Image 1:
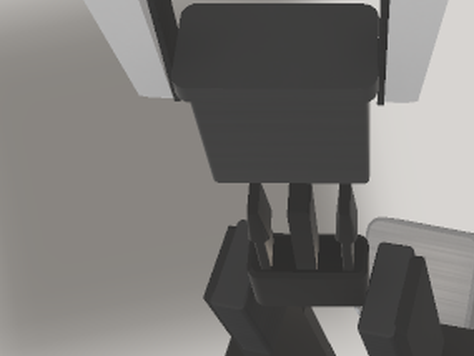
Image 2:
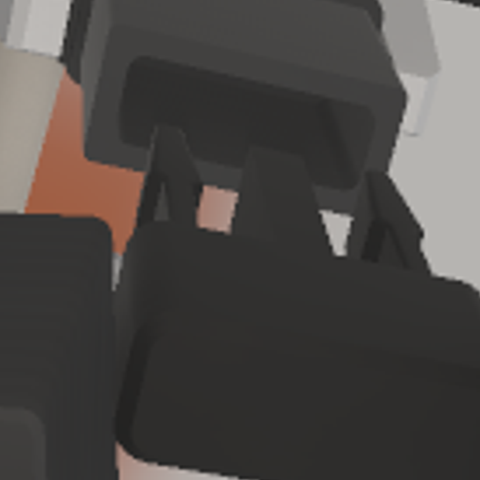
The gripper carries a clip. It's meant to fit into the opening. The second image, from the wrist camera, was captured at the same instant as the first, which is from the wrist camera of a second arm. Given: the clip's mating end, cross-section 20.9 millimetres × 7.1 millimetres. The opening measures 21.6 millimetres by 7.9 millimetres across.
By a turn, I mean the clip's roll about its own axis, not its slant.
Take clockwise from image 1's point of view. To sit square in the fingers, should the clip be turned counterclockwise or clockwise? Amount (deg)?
13 degrees clockwise

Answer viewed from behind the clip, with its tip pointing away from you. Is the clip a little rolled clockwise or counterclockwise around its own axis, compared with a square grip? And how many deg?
13 degrees clockwise

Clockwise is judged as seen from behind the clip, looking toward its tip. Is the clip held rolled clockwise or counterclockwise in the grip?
clockwise
